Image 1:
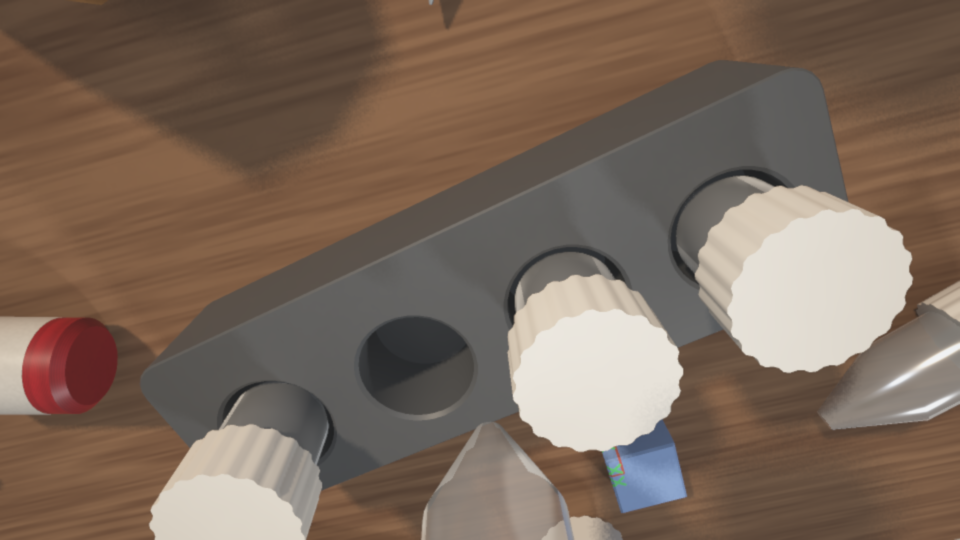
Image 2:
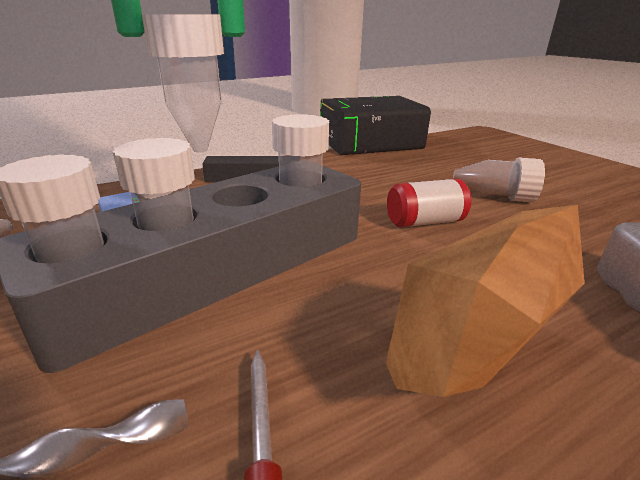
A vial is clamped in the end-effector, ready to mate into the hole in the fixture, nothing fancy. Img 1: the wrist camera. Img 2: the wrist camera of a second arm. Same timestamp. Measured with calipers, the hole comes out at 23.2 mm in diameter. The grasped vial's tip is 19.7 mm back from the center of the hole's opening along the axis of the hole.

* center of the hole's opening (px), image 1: (416, 370)
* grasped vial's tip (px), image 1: (489, 433)
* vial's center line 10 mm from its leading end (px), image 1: (492, 478)
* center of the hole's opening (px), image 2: (240, 194)
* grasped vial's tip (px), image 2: (200, 150)
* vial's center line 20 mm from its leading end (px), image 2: (193, 97)
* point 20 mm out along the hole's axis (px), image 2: (236, 147)
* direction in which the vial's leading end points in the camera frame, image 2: [0.00, 0.87, 0.49]
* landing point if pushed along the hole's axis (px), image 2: (206, 197)
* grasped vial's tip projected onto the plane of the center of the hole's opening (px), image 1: (486, 368)

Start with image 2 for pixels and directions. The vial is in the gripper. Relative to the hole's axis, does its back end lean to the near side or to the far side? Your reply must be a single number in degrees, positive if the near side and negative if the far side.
-1

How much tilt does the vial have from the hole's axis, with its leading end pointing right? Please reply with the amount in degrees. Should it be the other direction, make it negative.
1

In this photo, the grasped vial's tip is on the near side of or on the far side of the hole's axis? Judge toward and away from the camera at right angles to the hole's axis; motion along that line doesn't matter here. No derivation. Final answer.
near side

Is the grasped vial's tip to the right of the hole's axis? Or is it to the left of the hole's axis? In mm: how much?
14.0 mm left

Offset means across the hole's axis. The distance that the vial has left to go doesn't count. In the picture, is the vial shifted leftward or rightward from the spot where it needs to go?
It's shifted leftward.

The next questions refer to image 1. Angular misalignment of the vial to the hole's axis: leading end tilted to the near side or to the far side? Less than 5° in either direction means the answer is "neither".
neither

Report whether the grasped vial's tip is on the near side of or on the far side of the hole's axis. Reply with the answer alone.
near side

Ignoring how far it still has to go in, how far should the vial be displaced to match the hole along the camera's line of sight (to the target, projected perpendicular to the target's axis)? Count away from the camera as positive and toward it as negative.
+1.2 mm
